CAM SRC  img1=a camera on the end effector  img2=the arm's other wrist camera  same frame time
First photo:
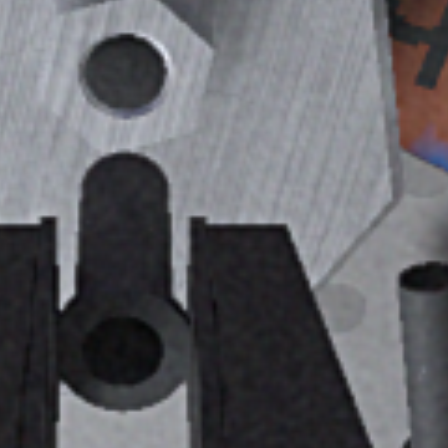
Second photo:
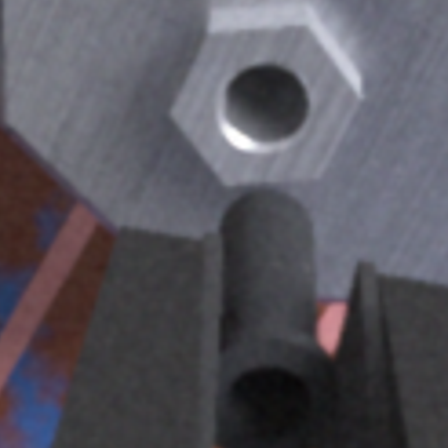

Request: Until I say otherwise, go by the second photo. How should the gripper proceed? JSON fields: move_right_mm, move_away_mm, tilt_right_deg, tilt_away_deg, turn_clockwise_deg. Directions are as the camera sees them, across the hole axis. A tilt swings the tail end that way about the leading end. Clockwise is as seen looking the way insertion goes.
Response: {"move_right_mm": 0.0, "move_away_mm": 0.0, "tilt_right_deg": 0, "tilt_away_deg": 0, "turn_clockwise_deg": 0}
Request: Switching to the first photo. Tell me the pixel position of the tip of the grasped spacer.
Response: (125, 192)
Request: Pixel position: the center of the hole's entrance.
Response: (125, 74)
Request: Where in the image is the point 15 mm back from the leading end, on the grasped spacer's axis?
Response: (124, 273)
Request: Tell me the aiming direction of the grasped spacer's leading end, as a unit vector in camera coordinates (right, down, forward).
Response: [0.01, -0.45, 0.89]
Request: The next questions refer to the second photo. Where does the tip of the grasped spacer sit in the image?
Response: (266, 232)
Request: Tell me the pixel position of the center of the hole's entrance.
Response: (265, 106)
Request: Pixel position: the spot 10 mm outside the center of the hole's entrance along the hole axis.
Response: (265, 149)
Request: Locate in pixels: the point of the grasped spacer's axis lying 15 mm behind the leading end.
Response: (267, 318)
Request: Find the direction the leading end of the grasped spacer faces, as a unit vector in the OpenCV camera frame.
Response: [-0.01, -0.46, 0.89]
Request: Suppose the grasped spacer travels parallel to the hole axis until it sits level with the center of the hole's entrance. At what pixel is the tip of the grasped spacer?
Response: (266, 106)
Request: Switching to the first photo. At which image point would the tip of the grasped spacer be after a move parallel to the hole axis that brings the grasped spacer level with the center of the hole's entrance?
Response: (125, 74)
